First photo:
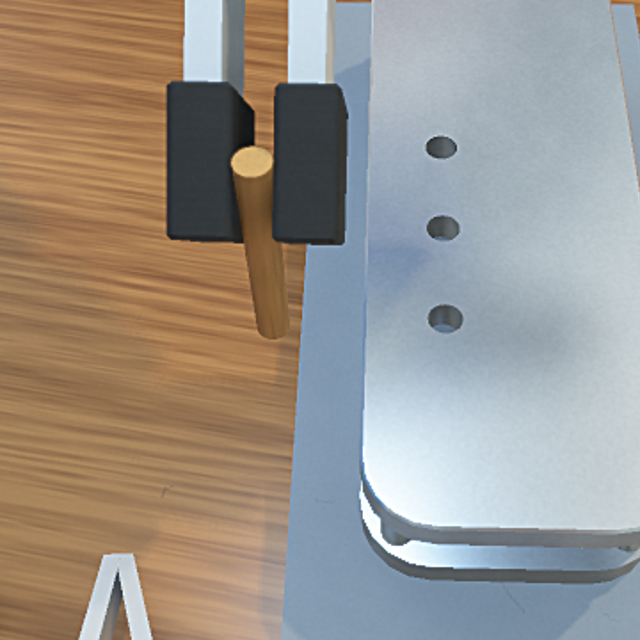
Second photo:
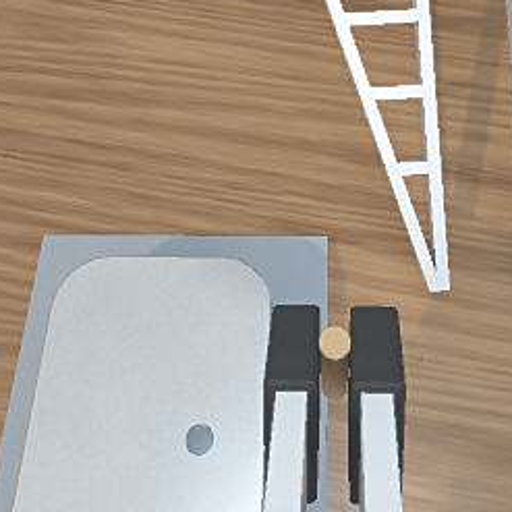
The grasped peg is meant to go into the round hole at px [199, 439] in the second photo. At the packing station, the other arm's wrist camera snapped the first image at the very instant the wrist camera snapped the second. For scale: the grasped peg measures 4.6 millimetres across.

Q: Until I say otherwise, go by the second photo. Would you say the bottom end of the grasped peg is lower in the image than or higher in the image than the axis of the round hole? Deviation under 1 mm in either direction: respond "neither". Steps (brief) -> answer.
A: Tip at (334, 386), round hole at (199, 439)
Gap along the axis ≈ 8.3 mm
Pushed straight in, it lands at (334, 395)
Its miss has a component of 43.8 px up in the image
Scale that way ≈ 6.0 px/mm
Offset = 43.8 / 6.0 = 7.3 mm
Final answer: higher
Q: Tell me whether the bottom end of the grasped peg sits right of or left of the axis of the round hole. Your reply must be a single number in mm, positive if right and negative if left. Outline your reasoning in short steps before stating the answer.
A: Tip at (334, 386), round hole at (199, 439)
Gap along the axis ≈ 8.3 mm
Pushed straight in, it lands at (334, 395)
Its miss has a component of 133.2 px right
Scale that way ≈ 5.45 px/mm
Offset = 133.2 / 5.45 = 24.4 mm
Final answer: 24.4
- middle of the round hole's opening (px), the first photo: (445, 318)
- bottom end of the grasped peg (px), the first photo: (273, 325)
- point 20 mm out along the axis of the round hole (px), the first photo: (455, 230)
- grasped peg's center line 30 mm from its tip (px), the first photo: (253, 174)
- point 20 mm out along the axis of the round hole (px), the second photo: (183, 421)
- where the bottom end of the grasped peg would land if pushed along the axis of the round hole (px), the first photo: (277, 358)
